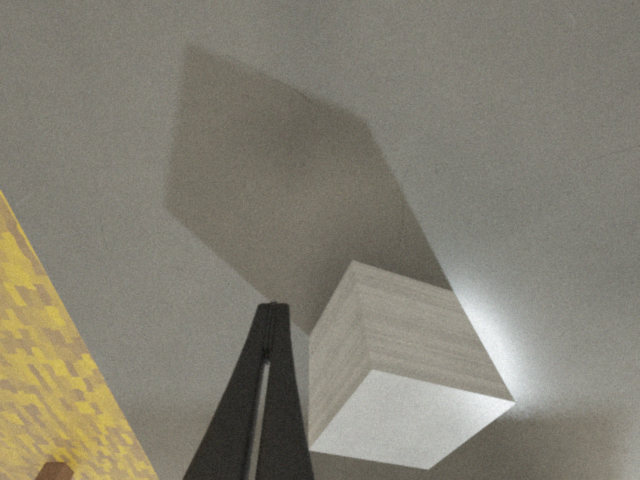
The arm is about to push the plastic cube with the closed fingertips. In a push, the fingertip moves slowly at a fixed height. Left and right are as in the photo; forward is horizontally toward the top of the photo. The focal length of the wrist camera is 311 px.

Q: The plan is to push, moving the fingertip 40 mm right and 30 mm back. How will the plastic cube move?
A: It slides, and turns clockwise by about 20° (seen from above).

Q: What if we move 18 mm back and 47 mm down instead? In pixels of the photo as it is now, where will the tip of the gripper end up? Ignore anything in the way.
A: [288, 259]
